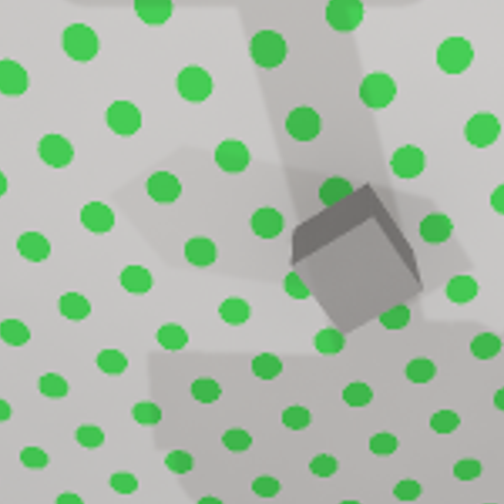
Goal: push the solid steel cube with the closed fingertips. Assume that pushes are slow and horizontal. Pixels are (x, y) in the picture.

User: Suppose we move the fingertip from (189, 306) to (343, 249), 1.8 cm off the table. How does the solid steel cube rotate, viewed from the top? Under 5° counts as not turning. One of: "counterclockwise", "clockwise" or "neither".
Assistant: clockwise
